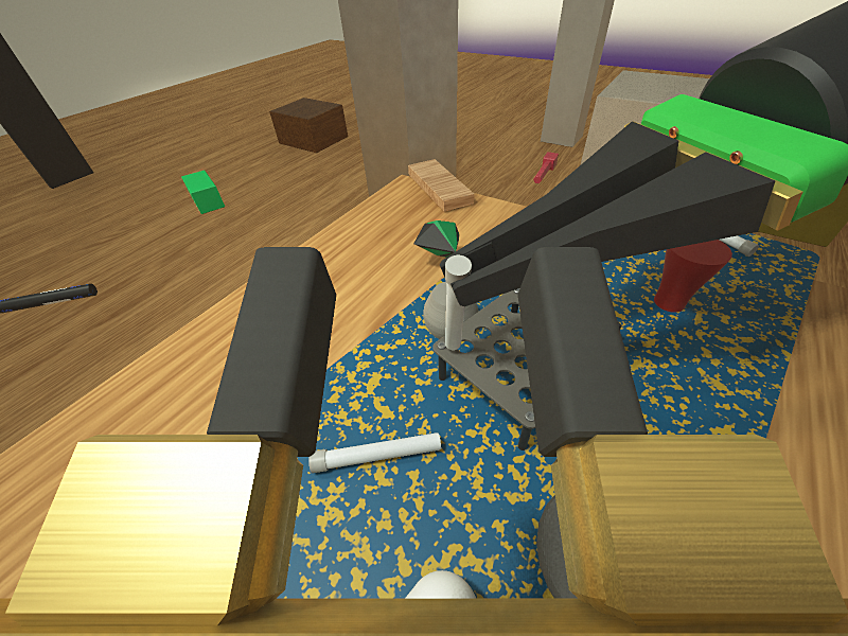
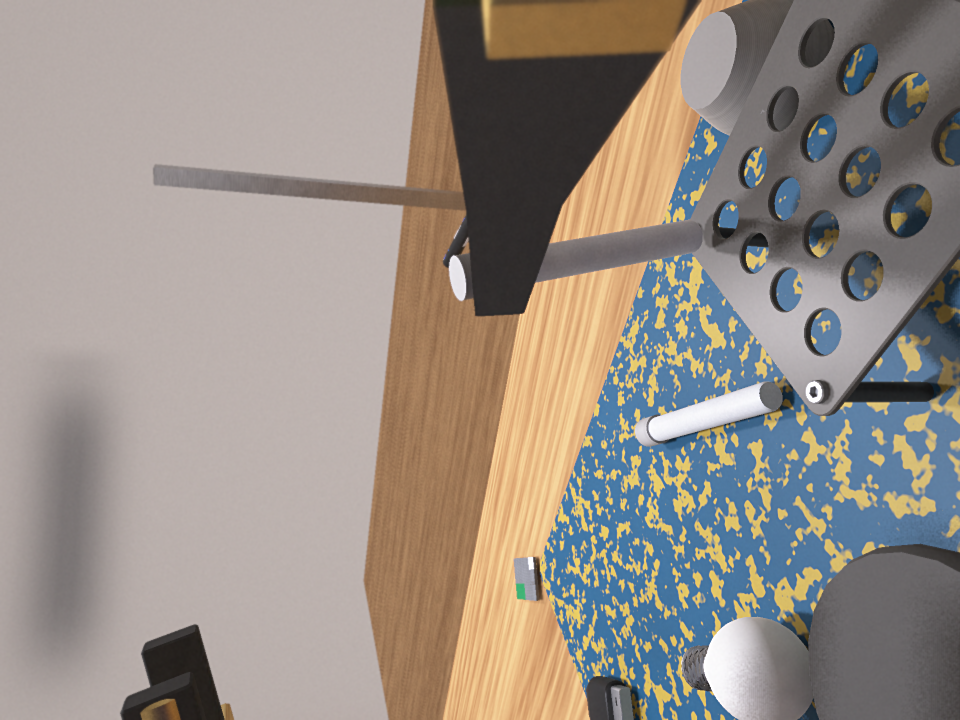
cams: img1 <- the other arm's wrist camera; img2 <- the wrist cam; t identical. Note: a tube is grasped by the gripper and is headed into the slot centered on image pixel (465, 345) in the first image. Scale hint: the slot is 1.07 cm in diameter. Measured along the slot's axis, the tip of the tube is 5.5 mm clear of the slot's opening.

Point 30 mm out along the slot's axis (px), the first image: (466, 310)

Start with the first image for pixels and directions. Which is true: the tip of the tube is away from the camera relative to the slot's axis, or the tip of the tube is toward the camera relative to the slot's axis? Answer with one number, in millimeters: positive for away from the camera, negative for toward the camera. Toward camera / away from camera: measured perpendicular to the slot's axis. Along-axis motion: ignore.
-3.6

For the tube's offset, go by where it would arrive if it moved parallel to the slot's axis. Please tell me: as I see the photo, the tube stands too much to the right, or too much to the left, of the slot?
Too much to the left

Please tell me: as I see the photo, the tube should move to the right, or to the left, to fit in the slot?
To the right
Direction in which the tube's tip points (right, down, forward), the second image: [0.92, -0.21, 0.34]
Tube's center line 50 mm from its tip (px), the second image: (537, 263)
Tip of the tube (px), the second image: (692, 235)
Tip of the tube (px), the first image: (452, 343)
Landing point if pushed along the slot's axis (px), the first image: (452, 349)
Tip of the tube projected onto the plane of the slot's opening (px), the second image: (709, 237)
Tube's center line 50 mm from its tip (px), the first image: (456, 295)

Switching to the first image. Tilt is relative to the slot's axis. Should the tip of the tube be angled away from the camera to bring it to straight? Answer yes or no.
no

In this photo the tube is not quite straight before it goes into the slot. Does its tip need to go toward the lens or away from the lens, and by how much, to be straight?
Toward the lens, 13°
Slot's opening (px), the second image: (725, 219)
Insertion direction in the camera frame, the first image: [0.04, 0.70, 0.71]

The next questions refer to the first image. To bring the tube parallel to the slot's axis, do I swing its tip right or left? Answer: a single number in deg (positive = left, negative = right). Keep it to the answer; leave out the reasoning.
-2

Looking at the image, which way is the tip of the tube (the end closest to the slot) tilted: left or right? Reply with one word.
left
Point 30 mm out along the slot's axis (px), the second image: (630, 211)

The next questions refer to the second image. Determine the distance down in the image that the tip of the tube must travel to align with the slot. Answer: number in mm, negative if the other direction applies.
-5.2
